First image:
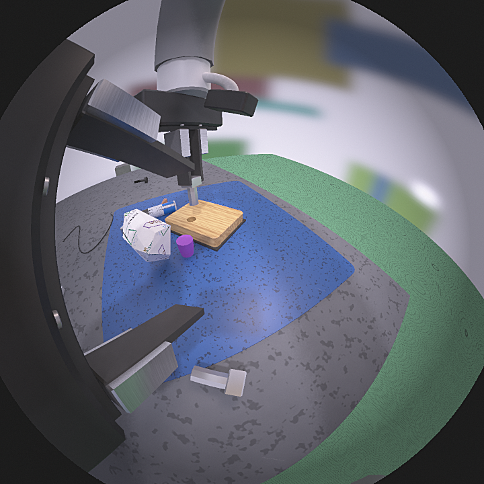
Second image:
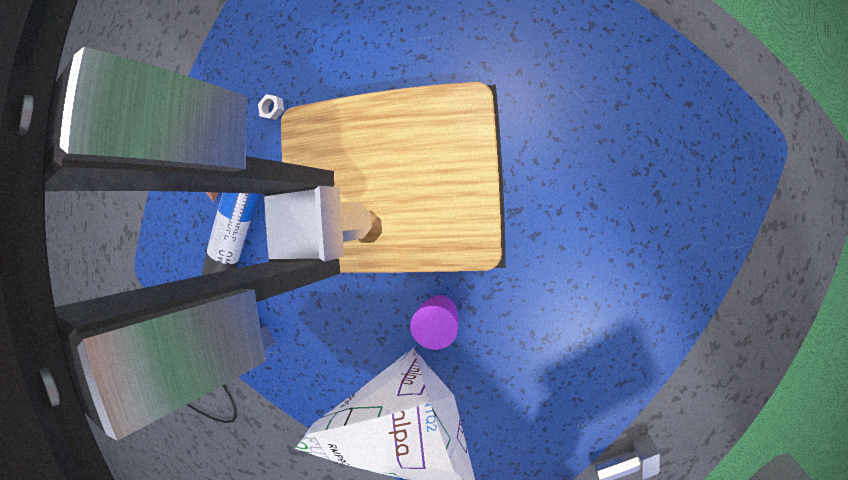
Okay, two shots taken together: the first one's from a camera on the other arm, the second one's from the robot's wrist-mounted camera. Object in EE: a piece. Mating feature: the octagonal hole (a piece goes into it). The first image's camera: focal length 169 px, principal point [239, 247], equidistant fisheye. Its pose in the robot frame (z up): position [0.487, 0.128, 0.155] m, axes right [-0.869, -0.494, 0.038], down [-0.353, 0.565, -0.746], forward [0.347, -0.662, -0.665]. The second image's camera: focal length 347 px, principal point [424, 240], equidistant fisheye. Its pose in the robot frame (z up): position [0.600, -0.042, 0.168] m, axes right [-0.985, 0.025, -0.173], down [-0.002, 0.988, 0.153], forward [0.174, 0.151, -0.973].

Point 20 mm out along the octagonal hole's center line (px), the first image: [189, 207]
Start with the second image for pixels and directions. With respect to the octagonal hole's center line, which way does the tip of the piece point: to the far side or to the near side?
Near side
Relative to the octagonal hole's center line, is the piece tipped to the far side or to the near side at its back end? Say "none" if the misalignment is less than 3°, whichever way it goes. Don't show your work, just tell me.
Far side
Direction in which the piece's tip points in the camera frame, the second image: [0.28, -0.08, 0.96]
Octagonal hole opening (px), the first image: [191, 219]
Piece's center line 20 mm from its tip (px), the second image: [328, 223]
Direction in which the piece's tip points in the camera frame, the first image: [0.02, 0.82, 0.57]
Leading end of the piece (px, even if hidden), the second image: [356, 221]
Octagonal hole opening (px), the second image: [366, 226]
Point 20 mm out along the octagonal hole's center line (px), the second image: [350, 232]
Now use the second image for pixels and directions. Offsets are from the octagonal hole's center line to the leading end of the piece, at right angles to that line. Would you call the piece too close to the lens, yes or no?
Yes
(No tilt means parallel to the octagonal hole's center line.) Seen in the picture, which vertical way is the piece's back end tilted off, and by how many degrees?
Up, 5.7°
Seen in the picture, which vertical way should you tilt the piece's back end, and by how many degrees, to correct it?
Down, 5.7°
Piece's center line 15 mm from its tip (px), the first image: [192, 194]
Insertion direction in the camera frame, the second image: [0.17, -0.15, 0.97]
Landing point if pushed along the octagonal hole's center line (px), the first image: [195, 218]
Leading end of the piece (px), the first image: [194, 204]
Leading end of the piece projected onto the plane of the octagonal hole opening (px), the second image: [375, 215]
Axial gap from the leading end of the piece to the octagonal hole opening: 0.0245 m
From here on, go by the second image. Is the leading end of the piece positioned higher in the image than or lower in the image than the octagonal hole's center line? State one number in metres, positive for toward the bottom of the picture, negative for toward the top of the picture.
-0.0036
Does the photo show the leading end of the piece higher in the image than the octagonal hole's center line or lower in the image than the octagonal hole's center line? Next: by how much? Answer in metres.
0.0036 m higher
